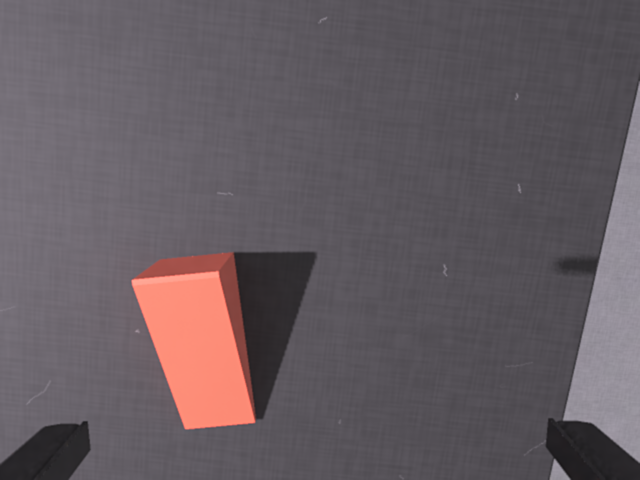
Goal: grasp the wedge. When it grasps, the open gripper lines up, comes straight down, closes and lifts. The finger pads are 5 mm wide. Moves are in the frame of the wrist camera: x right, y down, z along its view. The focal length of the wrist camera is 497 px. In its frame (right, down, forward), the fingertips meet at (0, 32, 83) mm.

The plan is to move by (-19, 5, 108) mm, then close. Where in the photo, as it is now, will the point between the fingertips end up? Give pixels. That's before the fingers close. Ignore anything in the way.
(269, 338)

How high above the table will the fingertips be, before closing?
14 mm

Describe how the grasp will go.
A finger hits the wedge on the way in.

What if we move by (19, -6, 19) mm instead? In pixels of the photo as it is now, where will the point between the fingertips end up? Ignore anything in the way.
(411, 367)
